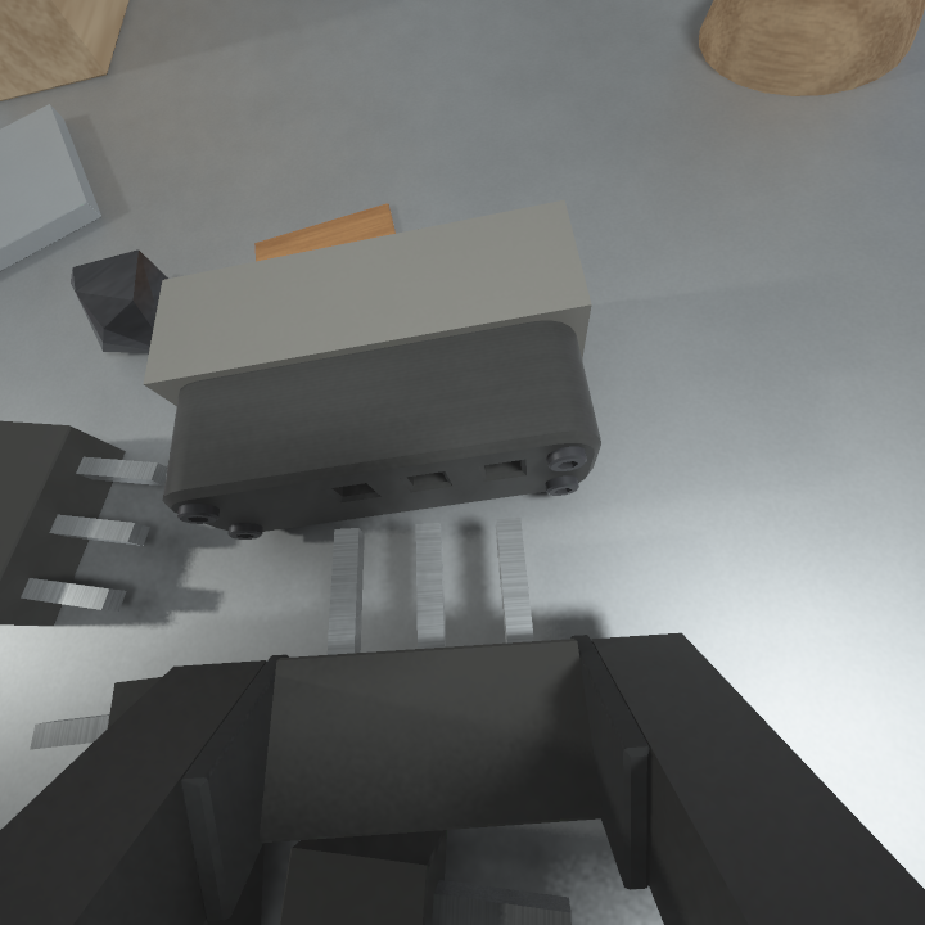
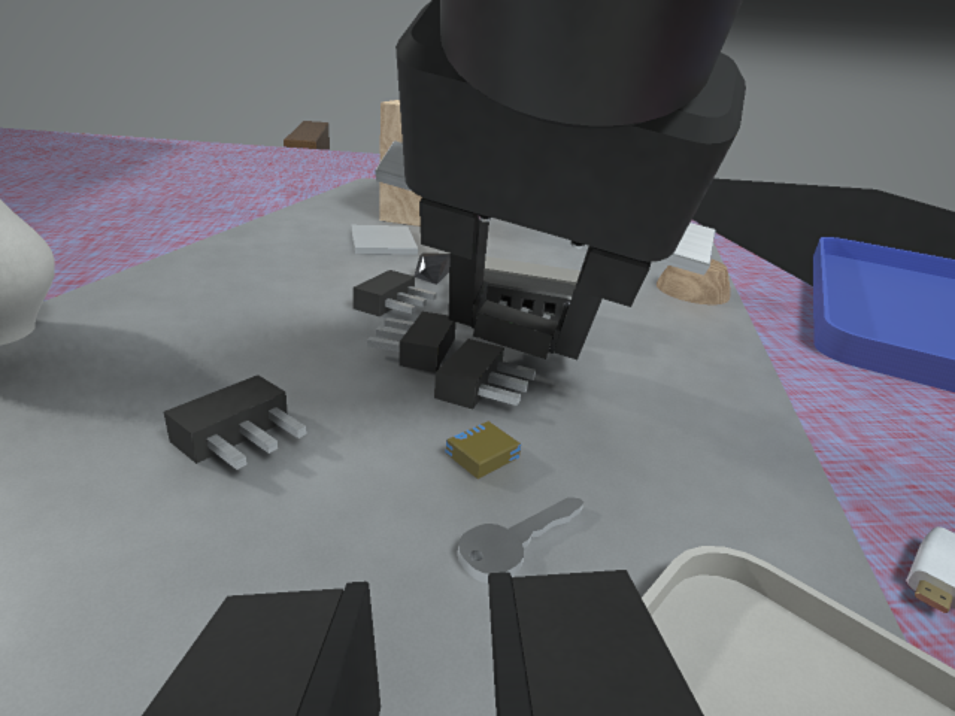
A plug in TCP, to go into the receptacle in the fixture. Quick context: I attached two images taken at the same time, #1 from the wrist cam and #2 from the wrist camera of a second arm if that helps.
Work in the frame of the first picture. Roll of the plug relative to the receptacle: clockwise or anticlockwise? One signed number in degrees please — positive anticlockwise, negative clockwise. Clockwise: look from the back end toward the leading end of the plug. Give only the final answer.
-7

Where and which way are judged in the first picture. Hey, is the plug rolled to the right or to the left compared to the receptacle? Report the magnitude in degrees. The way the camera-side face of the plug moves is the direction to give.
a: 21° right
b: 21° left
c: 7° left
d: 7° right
d

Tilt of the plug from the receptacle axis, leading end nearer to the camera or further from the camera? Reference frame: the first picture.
Further

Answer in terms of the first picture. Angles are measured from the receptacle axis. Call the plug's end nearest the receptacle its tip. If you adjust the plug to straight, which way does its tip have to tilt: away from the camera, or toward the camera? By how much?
Toward the camera, 2 degrees

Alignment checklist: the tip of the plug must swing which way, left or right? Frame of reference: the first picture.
left

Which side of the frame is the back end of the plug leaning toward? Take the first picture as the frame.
Left

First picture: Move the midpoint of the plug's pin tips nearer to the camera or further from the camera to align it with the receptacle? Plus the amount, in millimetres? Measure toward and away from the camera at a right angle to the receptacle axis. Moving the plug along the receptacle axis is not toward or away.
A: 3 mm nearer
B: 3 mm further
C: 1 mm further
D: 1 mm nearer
D

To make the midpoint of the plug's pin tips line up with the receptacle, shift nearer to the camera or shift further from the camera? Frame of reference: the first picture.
Nearer

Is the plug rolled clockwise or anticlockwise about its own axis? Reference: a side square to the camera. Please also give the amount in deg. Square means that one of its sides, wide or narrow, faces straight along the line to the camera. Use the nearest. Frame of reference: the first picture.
5° anticlockwise
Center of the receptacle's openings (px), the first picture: x=427, y=482
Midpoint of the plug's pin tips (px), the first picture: x=428, y=526
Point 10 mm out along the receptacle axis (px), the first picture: x=431, y=545
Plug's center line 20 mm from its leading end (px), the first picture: x=432, y=670
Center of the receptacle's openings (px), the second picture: x=527, y=305
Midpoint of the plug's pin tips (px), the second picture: x=524, y=311
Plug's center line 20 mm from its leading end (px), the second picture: x=518, y=324
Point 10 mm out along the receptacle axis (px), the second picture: x=524, y=311
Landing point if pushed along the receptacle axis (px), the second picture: x=526, y=306
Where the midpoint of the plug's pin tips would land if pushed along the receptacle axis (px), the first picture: x=425, y=484

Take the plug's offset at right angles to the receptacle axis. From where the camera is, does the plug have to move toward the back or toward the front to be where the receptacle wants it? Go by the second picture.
front

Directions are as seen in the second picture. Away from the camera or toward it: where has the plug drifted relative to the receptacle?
Away from it
